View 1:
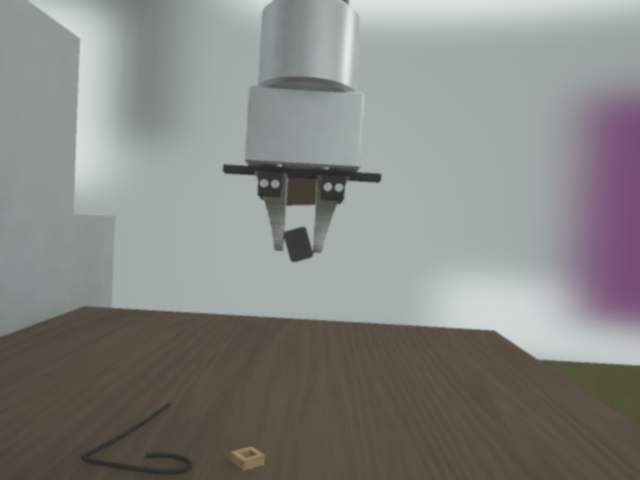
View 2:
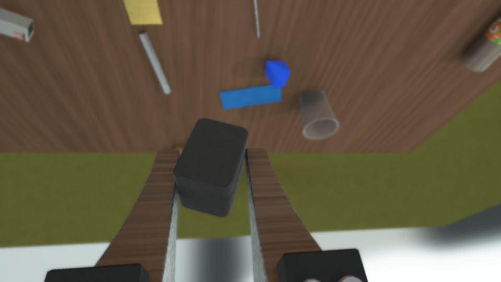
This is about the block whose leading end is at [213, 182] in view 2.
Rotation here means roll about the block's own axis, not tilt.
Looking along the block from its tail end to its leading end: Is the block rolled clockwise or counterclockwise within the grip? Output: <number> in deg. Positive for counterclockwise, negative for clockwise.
-18.7
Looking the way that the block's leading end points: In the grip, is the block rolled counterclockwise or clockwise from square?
Clockwise
